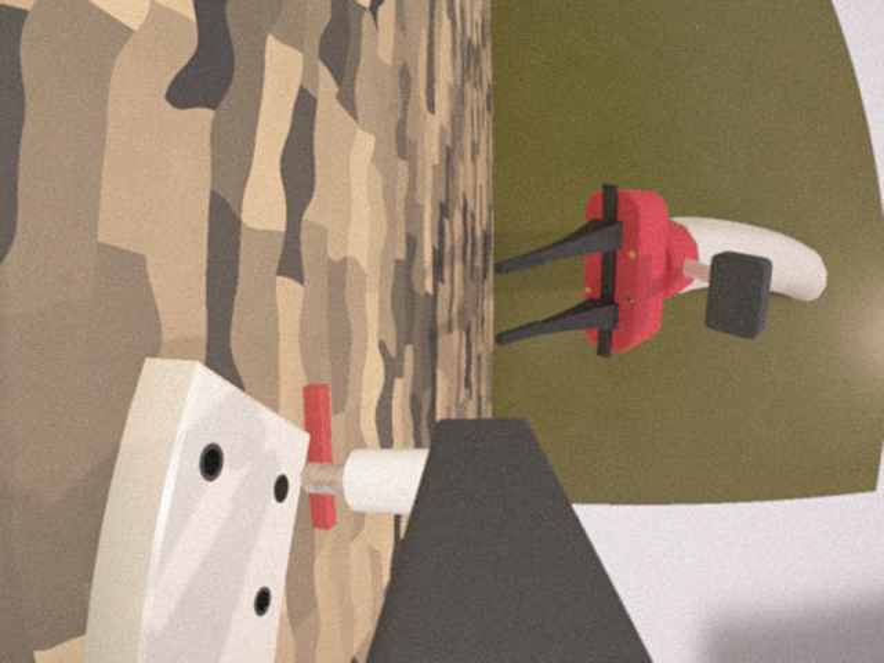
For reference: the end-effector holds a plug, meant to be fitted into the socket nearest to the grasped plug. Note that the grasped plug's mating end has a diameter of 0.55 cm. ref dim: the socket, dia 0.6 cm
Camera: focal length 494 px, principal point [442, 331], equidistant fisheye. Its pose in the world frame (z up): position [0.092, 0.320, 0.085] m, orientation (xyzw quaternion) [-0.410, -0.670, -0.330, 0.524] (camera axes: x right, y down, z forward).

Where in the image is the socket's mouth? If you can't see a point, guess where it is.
[211, 462]
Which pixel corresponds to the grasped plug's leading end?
[305, 477]
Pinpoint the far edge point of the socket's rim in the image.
[220, 463]
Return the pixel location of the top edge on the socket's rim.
[213, 448]
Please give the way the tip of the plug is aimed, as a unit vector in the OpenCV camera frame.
[-0.95, 0.09, 0.31]
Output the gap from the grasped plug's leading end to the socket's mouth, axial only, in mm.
24.9 mm
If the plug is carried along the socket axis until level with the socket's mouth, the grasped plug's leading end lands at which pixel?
[202, 459]
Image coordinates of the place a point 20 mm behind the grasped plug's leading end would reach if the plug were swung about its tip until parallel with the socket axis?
[411, 490]
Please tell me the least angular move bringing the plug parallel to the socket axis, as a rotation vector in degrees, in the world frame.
[-6, 3, 0]
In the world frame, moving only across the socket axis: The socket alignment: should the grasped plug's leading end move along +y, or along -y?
+y
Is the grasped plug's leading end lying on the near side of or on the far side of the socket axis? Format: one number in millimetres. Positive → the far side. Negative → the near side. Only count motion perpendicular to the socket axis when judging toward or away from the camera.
-3.3
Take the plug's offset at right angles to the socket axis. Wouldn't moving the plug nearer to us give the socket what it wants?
No
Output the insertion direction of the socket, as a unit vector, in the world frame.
[0.00, 0.00, -1.00]
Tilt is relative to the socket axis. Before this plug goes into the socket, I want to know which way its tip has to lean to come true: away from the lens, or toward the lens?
Toward the lens
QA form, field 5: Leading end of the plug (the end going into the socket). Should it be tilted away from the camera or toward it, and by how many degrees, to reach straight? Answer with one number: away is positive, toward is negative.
-6°
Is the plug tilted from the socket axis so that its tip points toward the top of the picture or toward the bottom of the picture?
down
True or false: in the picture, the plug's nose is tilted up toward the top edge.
False
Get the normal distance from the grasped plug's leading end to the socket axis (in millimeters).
3.3 mm
